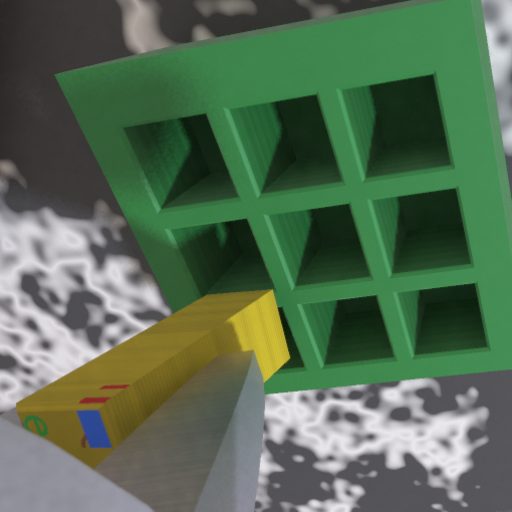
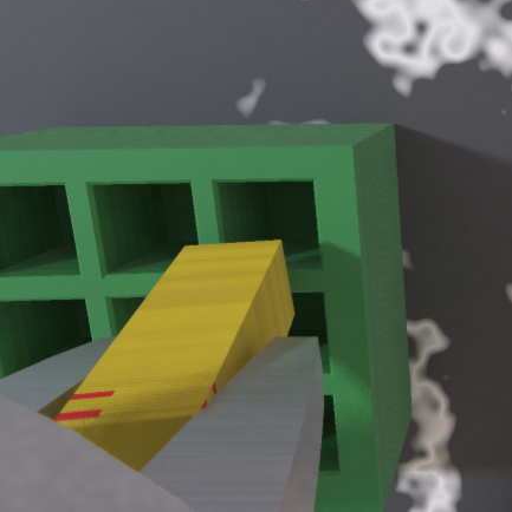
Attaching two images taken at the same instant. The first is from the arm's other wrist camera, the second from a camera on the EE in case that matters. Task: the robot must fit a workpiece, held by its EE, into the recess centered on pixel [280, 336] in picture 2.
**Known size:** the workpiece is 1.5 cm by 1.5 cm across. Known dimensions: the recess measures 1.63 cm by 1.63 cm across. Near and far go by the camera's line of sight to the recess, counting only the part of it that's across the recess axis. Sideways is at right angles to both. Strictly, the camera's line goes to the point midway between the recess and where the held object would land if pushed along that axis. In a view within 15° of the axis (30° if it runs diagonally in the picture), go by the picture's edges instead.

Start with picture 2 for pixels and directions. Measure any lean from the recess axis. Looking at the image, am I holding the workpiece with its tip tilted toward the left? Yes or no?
Yes

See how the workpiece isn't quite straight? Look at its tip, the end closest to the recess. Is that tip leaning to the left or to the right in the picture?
Left

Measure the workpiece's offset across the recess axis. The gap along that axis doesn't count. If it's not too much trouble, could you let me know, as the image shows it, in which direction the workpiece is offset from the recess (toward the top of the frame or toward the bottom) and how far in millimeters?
Toward the top of the frame, 13 mm

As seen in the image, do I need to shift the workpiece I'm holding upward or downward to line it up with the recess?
downward

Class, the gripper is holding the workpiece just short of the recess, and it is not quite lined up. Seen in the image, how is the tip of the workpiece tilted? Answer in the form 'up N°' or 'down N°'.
up 12°

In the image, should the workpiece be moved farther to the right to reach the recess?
Yes

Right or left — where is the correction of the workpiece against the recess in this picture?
Right
